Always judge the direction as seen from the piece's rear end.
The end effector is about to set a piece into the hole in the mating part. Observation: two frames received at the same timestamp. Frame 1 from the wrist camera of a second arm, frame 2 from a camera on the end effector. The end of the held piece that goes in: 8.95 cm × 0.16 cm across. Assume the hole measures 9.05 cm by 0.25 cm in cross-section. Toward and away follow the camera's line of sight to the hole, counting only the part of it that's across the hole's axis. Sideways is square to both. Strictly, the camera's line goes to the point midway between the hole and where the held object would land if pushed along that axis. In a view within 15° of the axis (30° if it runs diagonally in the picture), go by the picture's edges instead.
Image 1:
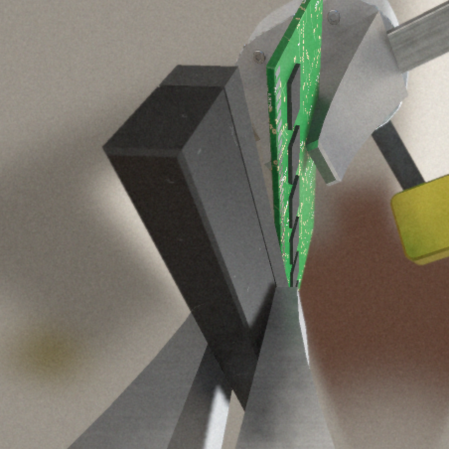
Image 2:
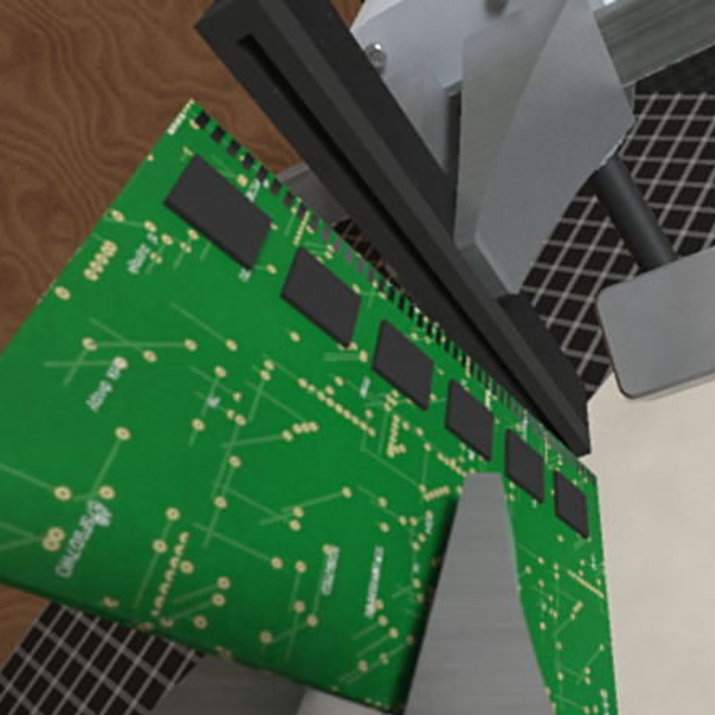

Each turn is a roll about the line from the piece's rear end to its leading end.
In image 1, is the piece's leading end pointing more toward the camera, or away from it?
toward
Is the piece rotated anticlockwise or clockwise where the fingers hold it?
anticlockwise
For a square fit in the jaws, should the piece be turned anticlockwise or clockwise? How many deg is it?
clockwise, 31 deg
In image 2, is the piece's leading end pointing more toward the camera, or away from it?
away
